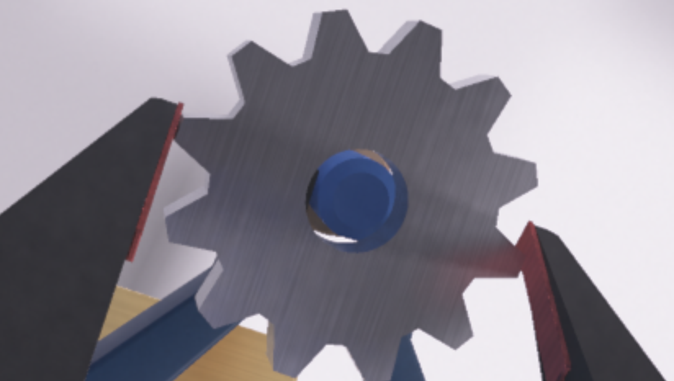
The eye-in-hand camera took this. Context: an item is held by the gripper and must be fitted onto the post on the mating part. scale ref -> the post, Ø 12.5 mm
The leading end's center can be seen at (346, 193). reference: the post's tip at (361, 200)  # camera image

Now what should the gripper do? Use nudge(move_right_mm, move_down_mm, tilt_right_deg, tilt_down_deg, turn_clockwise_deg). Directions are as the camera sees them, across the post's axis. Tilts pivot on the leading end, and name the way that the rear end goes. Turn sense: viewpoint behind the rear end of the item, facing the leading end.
nudge(2.5, 1.4, -3, -2, 0)

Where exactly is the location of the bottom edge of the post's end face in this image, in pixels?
(361, 229)

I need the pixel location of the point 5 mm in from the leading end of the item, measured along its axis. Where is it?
(353, 198)

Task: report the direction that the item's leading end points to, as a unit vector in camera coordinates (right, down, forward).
[-0.19, -0.13, 0.97]

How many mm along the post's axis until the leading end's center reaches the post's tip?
Unclear when looking along the axis: about 0 to 5 mm. A look from the side would help.

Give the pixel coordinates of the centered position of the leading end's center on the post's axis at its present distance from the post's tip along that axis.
(363, 202)

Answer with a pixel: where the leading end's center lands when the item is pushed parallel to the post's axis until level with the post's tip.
(344, 191)
